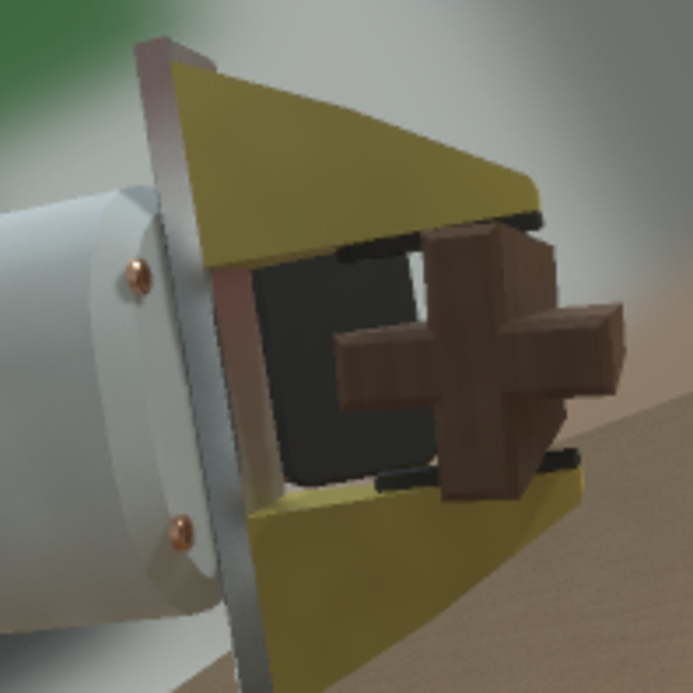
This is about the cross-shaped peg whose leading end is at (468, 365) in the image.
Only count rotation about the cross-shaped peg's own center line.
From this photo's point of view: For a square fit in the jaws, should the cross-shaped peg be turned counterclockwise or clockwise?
counterclockwise
